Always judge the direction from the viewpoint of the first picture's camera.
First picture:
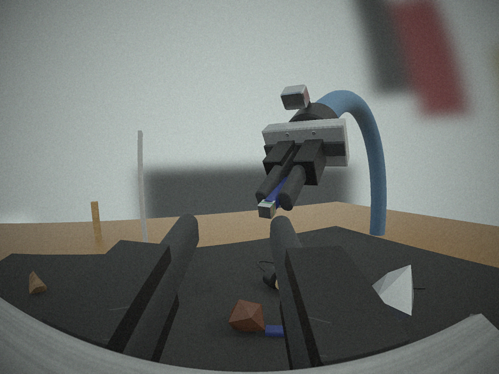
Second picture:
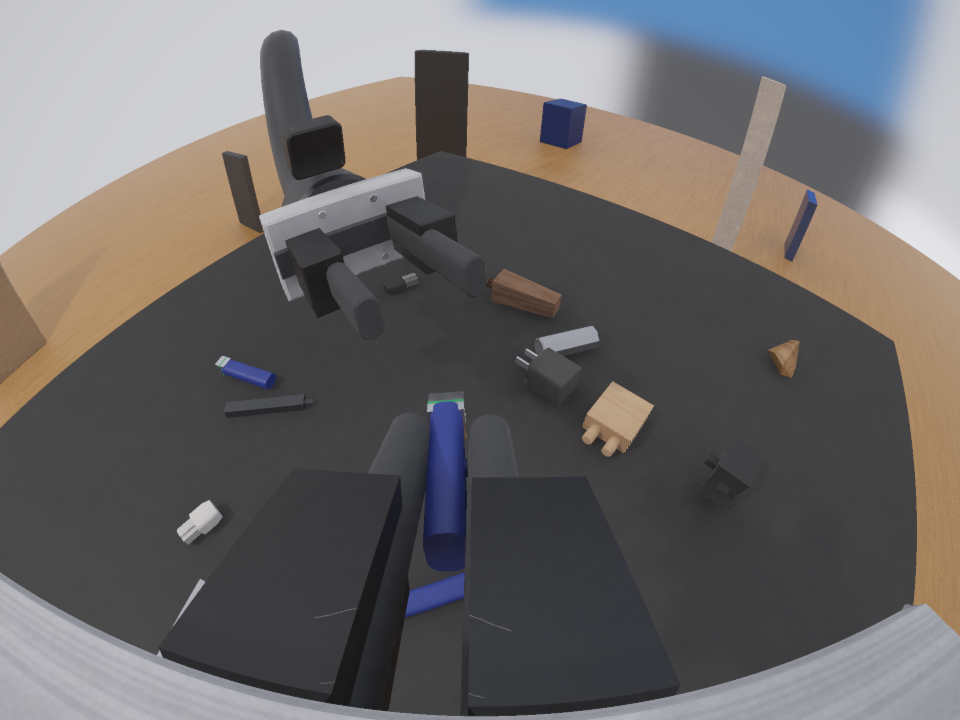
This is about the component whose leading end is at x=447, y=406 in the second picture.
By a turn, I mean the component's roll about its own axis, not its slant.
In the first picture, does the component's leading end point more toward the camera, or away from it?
toward
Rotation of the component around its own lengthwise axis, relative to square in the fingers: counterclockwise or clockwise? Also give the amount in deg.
clockwise, 5°
